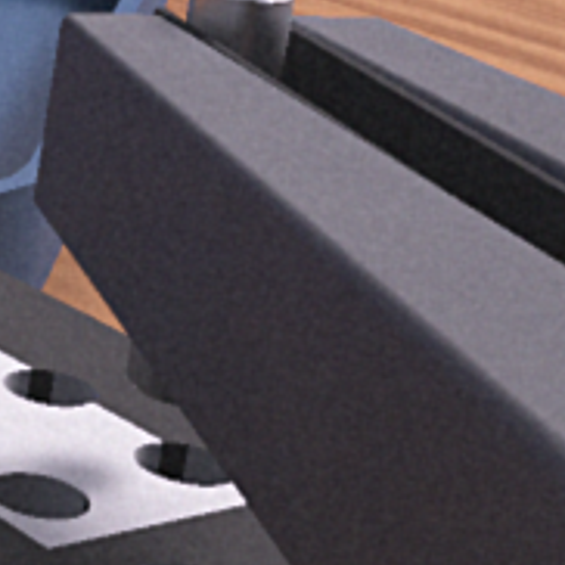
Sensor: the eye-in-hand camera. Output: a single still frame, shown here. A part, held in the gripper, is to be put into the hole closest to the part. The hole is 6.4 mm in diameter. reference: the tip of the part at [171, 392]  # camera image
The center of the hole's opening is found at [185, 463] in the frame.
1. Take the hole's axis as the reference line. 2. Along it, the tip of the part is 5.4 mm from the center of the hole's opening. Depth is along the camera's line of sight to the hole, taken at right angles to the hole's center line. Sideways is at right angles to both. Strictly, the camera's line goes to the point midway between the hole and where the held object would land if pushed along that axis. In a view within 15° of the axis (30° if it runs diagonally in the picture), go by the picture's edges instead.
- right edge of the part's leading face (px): [205, 398]
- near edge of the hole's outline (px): [181, 484]
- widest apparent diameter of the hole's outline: 107 px
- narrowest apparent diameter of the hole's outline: 40 px
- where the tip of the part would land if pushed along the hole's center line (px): [158, 463]
